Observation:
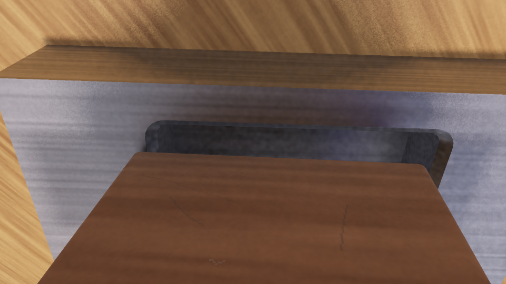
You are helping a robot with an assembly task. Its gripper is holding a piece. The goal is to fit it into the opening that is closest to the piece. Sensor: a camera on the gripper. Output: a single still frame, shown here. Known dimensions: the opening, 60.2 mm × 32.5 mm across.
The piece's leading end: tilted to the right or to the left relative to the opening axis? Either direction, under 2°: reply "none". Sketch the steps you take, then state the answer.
Leading end at (273, 216)
10 mm back along its center line: (270, 249)
If it were straight, that would be at (274, 250)
The difference has a component of 4.1 px to the left
At about 5.04 px/mm, that's 4.1 / 5.04 = 0.8 mm
Its rear end leans asin(0.8 / 10) = 5° that way, so its leading end points to the right
=> right
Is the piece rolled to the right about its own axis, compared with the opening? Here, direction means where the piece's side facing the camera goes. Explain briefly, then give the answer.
Across its leading end, its midline runs from (147, 208) to (407, 224)
Matched to the opening, that would run from (146, 204) to (406, 228)
So it's rolled about 2° to the left
=> no
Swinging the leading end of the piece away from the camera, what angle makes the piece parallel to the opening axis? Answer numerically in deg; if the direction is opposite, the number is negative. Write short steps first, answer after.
If it were straight, the piece would be seen about 42° from end-on
It's seen about 41° from end-on
Its rear end leans 42 - 41 = 1° nearer to the camera, so its leading end points further from the camera
=> -1
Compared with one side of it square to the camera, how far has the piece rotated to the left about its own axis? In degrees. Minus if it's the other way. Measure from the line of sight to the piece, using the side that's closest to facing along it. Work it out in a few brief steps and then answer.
Across its leading end, its midline runs from (147, 208) to (407, 224)
Square to the camera, that would run from (146, 204) to (406, 229)
So it's rolled about 3° to the left
=> 3
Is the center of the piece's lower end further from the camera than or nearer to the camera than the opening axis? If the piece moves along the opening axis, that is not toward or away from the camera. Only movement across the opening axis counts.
further
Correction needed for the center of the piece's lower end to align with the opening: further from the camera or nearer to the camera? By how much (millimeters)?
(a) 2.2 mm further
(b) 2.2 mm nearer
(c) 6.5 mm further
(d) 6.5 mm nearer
b
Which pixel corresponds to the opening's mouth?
(293, 195)
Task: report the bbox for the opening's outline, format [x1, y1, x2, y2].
[153, 128, 446, 250]
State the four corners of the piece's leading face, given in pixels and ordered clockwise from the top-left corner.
(136, 152), (422, 165), (395, 273), (156, 256)
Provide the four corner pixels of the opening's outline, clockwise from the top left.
(153, 128), (446, 137), (408, 250), (167, 242)
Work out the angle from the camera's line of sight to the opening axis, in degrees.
39
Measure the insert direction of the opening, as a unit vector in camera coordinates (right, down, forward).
[0.02, -0.51, 0.86]
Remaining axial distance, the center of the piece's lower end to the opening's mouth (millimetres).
4.2 mm
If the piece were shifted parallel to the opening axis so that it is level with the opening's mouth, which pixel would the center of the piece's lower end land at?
(272, 204)
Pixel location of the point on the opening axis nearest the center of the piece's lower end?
(294, 207)
